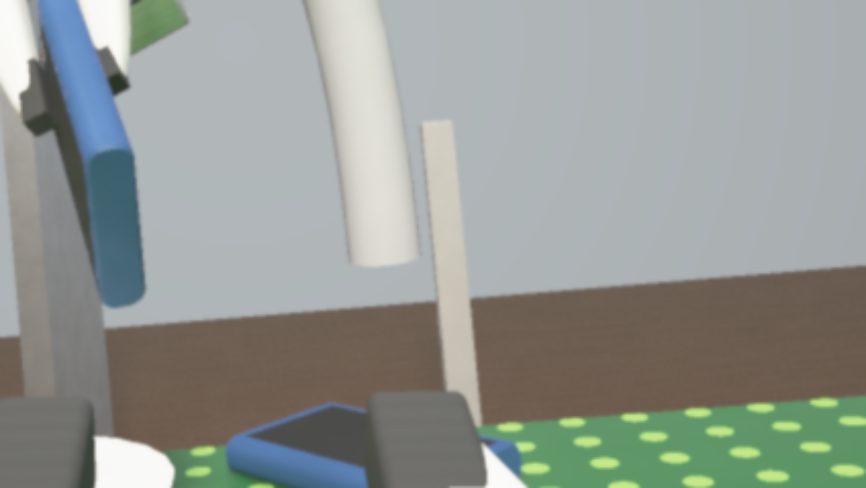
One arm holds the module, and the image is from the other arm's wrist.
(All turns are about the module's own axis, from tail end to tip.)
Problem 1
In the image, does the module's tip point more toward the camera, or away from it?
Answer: toward
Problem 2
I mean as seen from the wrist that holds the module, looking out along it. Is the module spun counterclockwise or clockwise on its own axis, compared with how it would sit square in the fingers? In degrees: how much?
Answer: 25° counterclockwise
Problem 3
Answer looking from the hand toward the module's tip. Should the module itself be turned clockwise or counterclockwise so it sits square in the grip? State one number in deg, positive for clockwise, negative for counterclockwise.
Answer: +25
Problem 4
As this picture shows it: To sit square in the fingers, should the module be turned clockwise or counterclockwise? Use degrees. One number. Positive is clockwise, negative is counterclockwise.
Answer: -25
